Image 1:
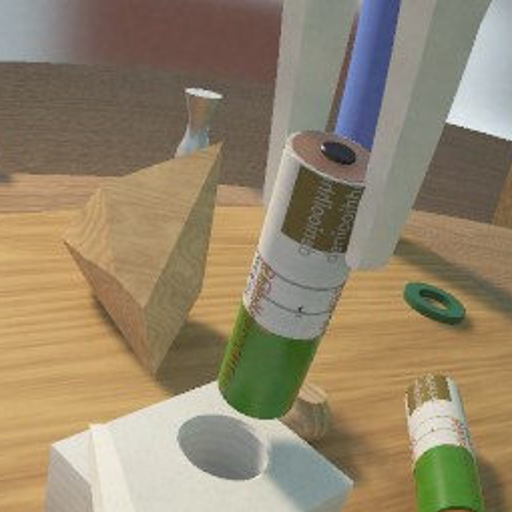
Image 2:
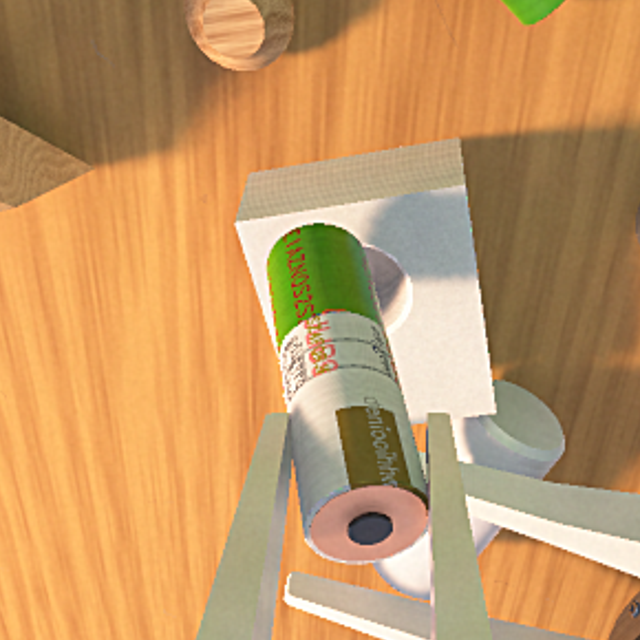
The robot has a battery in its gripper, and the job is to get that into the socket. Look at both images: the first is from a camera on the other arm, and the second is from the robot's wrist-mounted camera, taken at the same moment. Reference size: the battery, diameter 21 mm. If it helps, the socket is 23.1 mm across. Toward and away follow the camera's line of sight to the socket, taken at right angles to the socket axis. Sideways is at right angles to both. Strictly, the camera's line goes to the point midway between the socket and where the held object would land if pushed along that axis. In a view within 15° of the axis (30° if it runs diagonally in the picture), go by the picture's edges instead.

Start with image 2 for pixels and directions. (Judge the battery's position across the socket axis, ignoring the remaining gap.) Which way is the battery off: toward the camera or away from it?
Toward the camera, 11.3 mm.
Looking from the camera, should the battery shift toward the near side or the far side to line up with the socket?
Far side
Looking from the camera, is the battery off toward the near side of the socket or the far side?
Near side
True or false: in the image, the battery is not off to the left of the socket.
False
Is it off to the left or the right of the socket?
left
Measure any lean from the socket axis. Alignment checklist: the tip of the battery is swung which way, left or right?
left
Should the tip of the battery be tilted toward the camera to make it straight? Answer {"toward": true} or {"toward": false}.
{"toward": false}
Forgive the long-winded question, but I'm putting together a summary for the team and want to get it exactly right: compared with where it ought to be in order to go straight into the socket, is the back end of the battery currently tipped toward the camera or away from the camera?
Away
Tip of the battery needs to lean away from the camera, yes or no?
Yes
